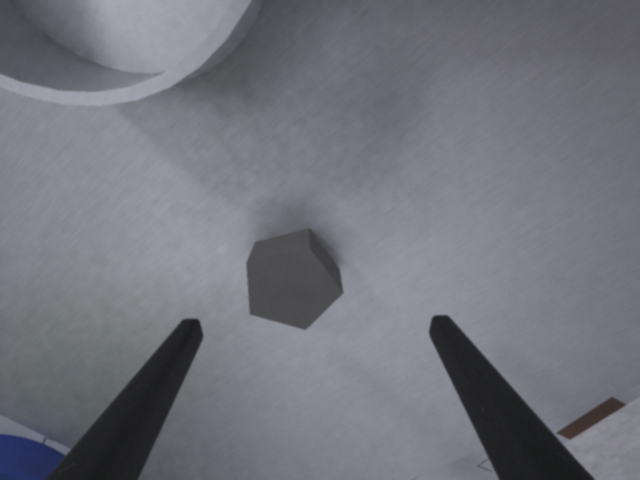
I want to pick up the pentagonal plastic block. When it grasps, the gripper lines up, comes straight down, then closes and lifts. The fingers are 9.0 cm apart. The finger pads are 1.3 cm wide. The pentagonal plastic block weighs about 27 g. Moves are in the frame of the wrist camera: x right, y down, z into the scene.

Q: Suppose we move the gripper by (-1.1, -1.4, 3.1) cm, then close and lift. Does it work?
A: Yes
